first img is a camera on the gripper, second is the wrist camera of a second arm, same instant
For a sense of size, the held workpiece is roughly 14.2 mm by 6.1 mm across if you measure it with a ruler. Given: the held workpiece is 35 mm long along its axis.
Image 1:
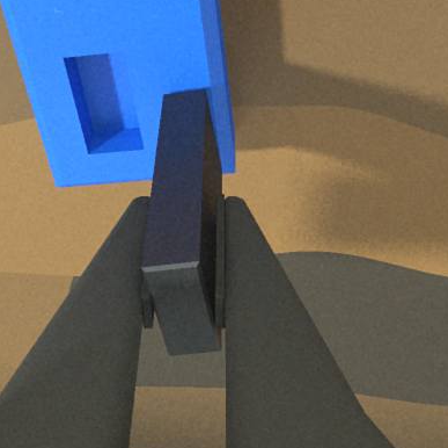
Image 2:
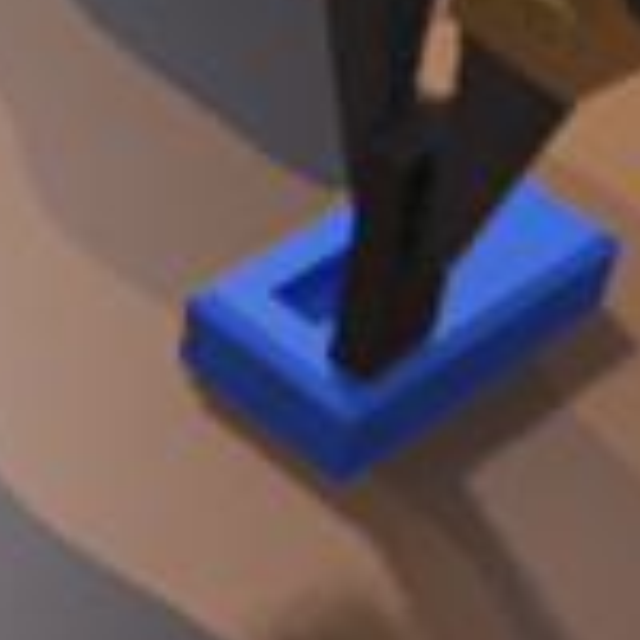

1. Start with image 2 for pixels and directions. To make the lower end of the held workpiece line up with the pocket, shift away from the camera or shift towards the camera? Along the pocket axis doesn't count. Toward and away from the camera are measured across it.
Away
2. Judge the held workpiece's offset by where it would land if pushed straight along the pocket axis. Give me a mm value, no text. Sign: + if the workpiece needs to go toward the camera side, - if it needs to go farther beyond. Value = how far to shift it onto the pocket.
-11.3
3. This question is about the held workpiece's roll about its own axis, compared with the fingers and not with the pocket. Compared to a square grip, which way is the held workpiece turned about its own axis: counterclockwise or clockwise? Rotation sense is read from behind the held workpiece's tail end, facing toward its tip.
Counterclockwise
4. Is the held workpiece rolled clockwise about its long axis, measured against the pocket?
No
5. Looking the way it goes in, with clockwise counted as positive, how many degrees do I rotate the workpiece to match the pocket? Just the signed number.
+3
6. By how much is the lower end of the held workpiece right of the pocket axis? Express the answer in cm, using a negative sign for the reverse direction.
0.71
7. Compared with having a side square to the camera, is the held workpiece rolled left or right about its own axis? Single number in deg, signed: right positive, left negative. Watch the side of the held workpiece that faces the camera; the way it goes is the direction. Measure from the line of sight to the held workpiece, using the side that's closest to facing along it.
-31
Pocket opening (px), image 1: [105, 105]
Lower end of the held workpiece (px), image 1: [193, 131]
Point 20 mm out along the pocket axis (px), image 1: [83, 194]
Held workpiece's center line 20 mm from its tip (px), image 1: [188, 222]
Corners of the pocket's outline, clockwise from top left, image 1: [62, 57], [124, 51], [144, 149], [88, 154]
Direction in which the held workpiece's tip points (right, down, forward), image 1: [0.02, -0.58, 0.82]
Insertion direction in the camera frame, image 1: [0.02, -0.58, 0.82]
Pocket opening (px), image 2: [336, 282]
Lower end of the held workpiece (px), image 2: [380, 347]
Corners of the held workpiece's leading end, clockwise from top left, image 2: [325, 361], [396, 309], [435, 333], [363, 387]
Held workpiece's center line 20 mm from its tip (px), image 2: [406, 225]
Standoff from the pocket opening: 0.07 cm
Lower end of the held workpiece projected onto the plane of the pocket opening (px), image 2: [379, 351]
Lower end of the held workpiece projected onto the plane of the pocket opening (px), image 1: [193, 128]
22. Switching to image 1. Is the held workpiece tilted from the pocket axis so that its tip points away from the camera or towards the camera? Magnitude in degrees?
0°
